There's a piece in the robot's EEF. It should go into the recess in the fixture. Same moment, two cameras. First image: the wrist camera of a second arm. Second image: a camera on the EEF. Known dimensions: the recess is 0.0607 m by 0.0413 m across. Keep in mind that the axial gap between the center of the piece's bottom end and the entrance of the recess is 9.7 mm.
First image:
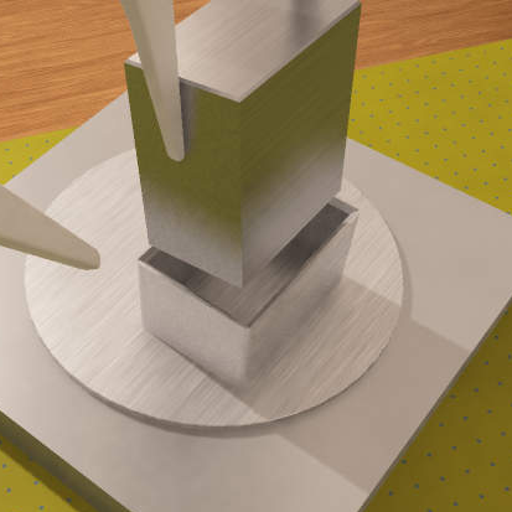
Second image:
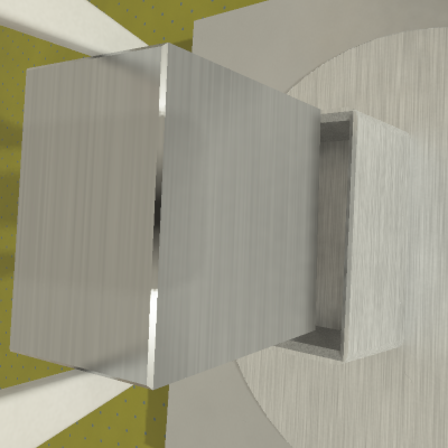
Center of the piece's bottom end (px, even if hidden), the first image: (246,218)
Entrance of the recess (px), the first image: (250,234)
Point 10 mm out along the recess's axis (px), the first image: (252,212)
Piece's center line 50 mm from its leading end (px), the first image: (245,75)
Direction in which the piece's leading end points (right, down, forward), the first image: [0.09, 0.63, 0.77]
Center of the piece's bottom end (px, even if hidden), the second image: (257,216)
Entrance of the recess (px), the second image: (276,229)
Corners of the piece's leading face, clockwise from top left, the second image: (208,121), (319,112), (314,326), (201,308)
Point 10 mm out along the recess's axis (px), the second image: (255,228)
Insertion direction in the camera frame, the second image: [0.65, 0.11, 0.75]
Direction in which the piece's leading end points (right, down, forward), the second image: [0.55, 0.07, 0.83]
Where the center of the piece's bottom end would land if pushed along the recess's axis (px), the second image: (277,218)
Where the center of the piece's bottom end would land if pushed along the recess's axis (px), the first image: (244,239)

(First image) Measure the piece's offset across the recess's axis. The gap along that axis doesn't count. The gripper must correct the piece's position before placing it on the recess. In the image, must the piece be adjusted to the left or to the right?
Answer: To the right

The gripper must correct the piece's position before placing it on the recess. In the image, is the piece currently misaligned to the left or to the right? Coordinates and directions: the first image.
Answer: To the left

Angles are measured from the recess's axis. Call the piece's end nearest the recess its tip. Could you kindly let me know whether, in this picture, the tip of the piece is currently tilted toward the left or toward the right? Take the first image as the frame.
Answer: The tip is tilted toward the right.

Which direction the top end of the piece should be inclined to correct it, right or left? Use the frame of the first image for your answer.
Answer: It should be inclined to the right.

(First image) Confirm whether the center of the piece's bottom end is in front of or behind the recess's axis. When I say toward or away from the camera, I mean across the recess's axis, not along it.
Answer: In front

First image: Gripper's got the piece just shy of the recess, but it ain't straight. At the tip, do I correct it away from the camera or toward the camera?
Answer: Away

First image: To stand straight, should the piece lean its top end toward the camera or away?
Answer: toward
